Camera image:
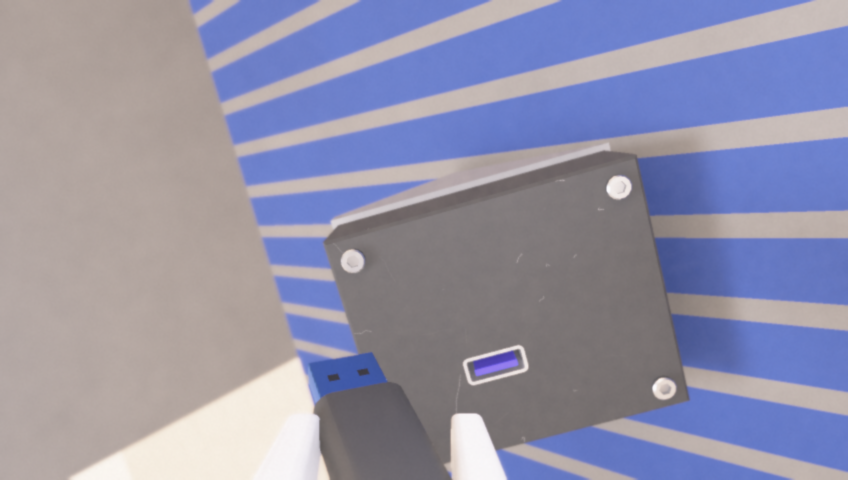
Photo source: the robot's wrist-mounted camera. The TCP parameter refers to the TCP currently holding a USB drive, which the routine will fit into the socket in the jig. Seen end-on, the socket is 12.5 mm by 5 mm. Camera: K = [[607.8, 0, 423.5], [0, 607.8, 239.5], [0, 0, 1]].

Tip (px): (340, 366)
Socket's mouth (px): (495, 365)
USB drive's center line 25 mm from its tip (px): (381, 462)
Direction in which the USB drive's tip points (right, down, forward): [-0.36, -0.39, 0.85]
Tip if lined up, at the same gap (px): (510, 413)
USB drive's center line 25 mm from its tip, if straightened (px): (316, 434)
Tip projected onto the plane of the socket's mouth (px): (355, 325)

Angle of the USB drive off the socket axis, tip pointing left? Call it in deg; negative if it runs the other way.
21.2

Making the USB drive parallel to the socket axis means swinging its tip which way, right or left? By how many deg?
Right, 21.2 deg

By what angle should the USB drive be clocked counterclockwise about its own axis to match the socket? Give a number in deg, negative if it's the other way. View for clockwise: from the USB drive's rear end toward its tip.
16.2

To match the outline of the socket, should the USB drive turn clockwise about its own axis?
No

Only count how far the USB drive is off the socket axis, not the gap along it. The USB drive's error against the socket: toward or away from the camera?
Toward

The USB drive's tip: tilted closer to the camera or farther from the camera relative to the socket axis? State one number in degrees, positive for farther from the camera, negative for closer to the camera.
-14.3

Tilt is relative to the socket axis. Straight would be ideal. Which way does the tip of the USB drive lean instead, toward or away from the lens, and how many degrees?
Toward the lens, 14.3°
